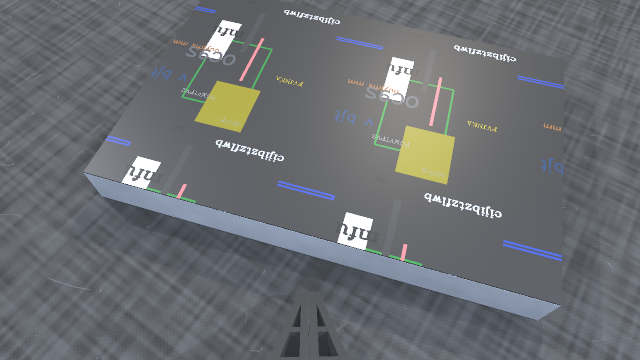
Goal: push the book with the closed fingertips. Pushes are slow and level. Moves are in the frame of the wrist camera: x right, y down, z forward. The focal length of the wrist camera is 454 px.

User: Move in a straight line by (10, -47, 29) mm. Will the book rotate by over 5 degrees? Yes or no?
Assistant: No

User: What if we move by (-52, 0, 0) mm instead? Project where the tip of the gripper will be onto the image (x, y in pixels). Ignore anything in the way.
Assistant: (182, 305)
